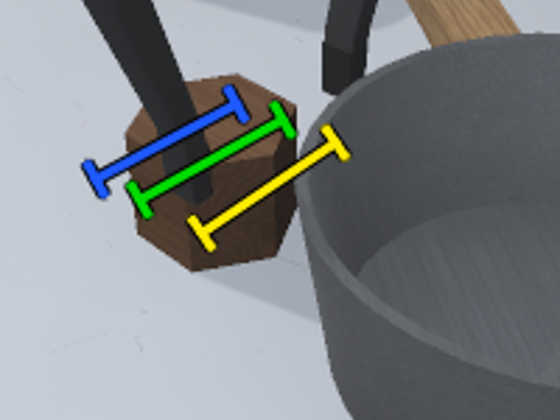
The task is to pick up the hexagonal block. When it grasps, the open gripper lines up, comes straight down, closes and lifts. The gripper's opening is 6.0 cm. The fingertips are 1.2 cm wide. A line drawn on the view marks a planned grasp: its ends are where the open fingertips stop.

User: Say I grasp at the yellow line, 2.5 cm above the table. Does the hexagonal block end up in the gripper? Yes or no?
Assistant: No
